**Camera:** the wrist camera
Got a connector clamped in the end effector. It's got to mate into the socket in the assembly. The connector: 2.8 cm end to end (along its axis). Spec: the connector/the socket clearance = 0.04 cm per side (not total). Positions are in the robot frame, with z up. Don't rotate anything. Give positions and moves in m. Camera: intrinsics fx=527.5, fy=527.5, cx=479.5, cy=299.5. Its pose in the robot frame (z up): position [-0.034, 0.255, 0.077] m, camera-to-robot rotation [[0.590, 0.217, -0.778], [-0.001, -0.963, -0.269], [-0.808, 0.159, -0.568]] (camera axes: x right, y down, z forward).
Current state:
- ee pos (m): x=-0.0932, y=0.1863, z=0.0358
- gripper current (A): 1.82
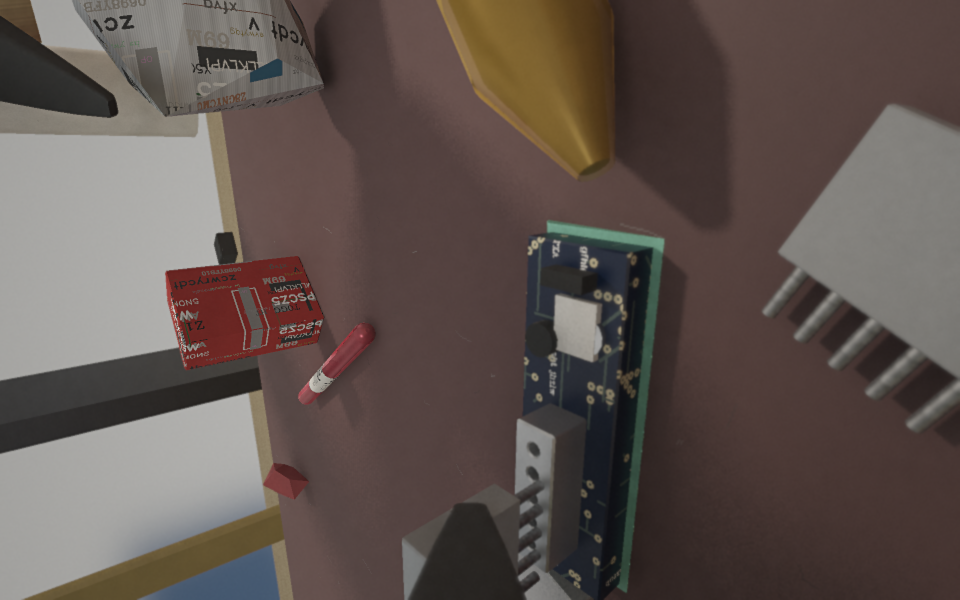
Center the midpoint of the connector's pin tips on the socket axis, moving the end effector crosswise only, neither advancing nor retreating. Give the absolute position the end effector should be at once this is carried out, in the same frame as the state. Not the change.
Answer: x=-0.0952, y=0.1926, z=0.0361
